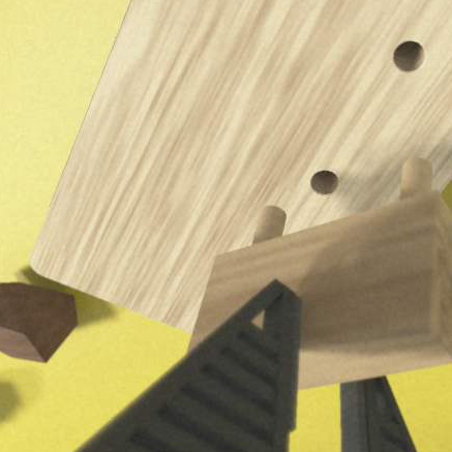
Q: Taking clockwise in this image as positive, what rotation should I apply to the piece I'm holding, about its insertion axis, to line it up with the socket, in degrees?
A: -30°
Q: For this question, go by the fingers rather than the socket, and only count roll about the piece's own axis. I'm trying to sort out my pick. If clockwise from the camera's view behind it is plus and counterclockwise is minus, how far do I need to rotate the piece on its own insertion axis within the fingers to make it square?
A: -15°
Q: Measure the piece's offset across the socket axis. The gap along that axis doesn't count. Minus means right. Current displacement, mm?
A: 5.3 mm
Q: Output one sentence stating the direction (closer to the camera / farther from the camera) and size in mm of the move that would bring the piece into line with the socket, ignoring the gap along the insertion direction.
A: Move it 6.6 mm closer to the camera.
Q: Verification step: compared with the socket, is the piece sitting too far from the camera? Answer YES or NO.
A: YES
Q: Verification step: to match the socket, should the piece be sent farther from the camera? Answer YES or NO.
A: NO
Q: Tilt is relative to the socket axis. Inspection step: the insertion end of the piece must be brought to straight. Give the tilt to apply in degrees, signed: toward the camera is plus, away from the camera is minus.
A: -13°
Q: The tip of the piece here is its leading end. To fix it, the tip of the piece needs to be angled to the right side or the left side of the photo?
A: It needs to be angled to the left side.
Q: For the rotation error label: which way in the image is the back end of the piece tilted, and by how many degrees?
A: Left, 9°
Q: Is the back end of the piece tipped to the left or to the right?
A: left
